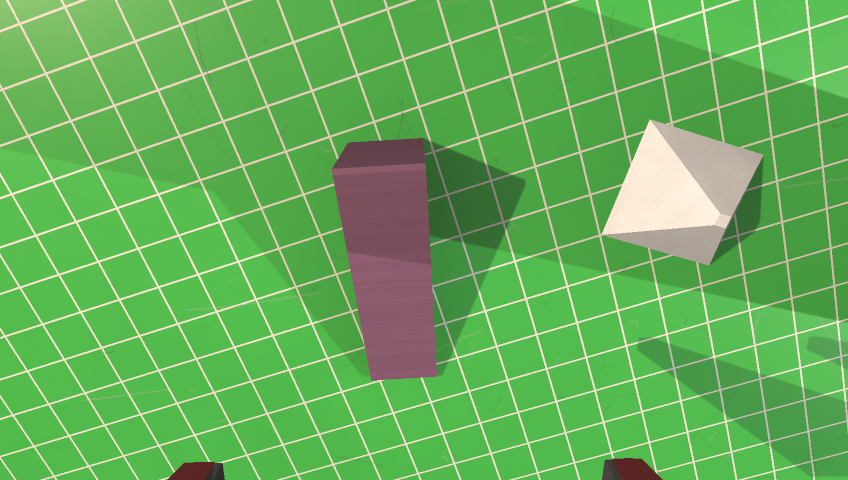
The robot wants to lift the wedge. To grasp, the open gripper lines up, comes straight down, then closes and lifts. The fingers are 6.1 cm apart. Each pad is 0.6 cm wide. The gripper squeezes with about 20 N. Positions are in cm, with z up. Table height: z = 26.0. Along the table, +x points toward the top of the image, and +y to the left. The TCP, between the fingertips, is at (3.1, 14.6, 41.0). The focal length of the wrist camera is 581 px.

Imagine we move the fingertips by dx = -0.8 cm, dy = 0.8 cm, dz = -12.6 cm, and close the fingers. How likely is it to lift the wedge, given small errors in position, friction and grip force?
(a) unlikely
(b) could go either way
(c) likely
c

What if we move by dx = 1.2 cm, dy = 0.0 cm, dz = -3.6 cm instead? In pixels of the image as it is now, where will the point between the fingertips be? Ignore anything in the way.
(414, 309)

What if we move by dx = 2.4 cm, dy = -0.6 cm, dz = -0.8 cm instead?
(450, 318)

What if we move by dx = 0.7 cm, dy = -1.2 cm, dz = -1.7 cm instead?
(481, 376)
